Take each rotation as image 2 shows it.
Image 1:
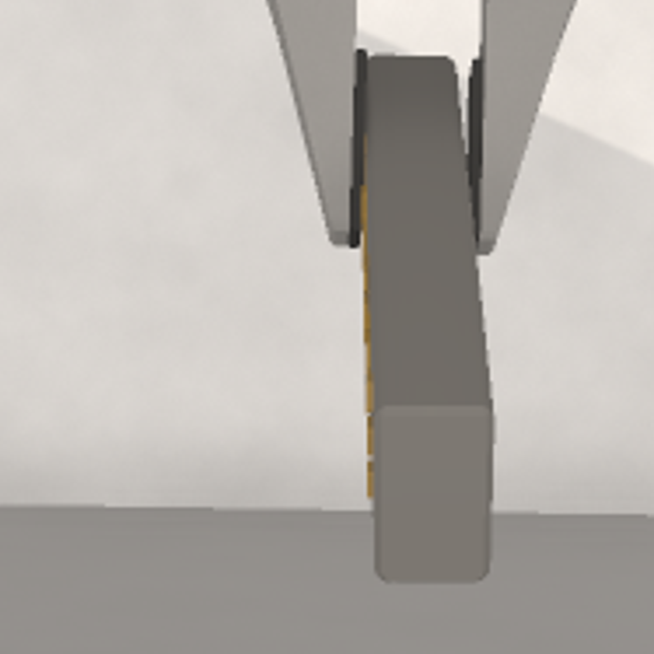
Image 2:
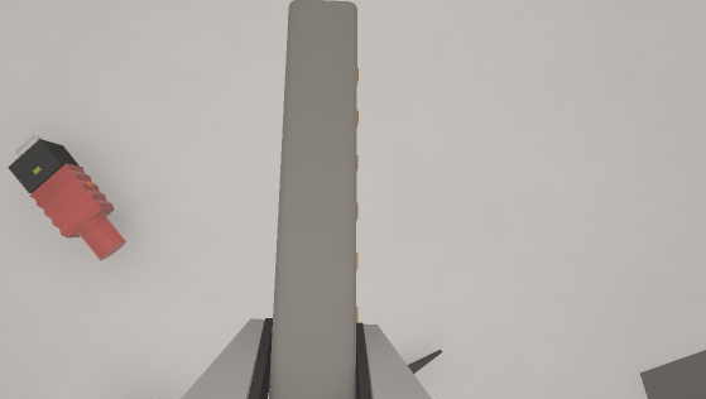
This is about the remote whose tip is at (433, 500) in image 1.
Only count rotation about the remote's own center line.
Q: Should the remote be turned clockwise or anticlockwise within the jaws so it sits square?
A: Anticlockwise
